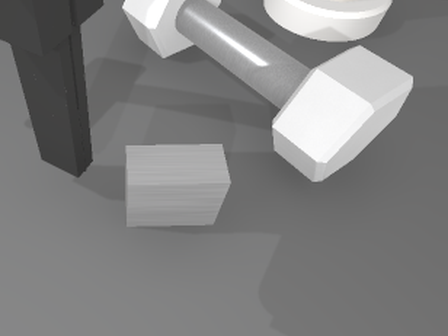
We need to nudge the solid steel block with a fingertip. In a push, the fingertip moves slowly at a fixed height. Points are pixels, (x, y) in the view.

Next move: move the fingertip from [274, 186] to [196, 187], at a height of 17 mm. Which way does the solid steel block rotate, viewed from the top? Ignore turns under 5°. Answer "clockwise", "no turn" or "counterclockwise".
no turn
